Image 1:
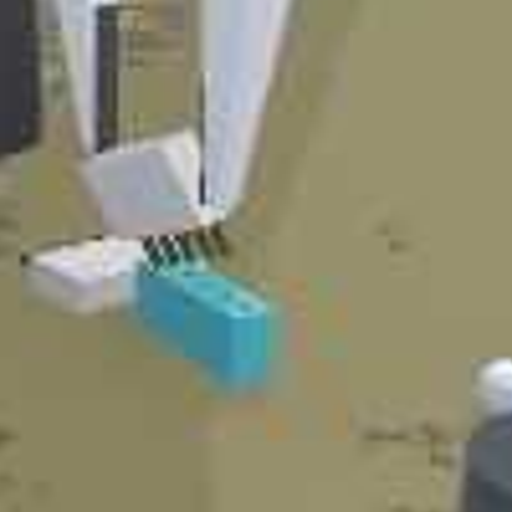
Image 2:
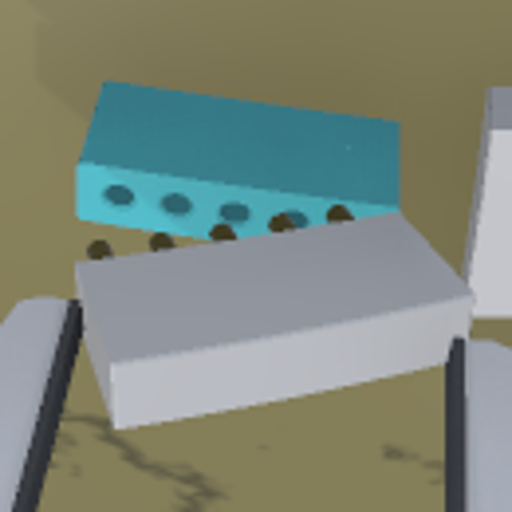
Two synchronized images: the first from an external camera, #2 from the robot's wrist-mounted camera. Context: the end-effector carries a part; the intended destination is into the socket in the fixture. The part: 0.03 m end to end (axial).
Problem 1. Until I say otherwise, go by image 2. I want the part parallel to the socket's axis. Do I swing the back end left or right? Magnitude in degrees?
left, 21 deg

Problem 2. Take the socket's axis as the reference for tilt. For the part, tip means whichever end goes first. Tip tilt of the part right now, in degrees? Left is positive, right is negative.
+21°

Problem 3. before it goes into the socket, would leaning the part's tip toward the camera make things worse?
no

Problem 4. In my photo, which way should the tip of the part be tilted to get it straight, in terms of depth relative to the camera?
Toward the camera

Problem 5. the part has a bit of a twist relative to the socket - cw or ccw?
ccw

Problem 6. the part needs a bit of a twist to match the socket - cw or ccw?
cw

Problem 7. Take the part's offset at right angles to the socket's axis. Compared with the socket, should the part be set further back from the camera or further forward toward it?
Further back

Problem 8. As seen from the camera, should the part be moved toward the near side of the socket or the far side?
far
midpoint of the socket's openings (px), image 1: (204, 284)
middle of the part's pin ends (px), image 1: (193, 260)
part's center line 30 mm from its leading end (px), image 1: (133, 148)
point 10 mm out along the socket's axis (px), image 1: (205, 244)
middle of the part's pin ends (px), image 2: (220, 233)
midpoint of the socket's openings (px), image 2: (234, 215)
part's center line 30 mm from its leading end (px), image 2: (301, 365)
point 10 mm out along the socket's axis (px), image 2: (226, 271)
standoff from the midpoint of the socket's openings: 7.1 mm
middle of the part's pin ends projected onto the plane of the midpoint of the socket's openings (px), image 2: (227, 193)
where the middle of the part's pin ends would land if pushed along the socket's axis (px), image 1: (192, 288)

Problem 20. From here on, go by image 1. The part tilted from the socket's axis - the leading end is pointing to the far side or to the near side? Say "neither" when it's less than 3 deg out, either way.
near side

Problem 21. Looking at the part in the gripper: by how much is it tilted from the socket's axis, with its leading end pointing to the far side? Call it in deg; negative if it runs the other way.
-8
